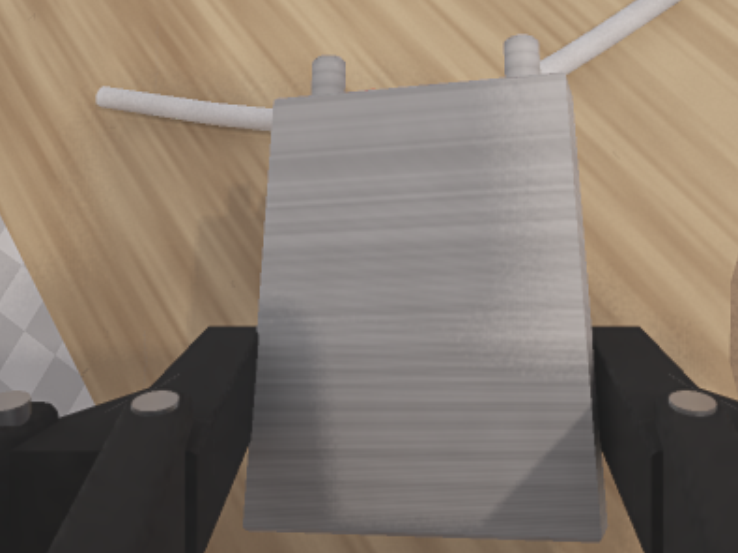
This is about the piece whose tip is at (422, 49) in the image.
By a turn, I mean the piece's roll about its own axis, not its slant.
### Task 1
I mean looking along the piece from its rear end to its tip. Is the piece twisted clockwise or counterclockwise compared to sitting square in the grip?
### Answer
Counterclockwise
